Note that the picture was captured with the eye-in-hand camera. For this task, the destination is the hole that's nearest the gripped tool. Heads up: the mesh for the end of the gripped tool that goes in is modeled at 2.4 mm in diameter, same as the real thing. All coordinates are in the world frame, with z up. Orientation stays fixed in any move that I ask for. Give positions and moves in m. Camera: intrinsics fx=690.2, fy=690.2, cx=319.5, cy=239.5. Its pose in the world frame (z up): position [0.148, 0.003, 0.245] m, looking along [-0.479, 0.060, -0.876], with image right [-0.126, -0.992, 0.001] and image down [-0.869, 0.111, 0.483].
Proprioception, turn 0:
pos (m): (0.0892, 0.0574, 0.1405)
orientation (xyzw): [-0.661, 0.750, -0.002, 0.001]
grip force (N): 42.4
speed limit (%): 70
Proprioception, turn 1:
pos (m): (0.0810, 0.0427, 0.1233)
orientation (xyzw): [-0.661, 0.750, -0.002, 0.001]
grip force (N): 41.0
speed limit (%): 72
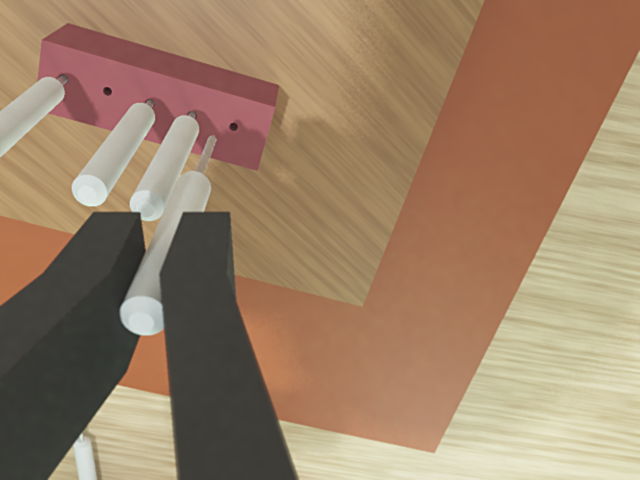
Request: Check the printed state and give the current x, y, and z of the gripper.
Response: (0.0810, 0.0427, 0.1233)

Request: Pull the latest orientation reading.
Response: [-0.661, 0.750, -0.002, 0.001]

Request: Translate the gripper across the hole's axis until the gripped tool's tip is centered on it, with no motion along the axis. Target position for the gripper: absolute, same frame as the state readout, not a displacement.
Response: (0.0738, 0.0412, 0.1233)

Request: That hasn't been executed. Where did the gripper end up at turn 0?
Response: (0.0892, 0.0574, 0.1405)
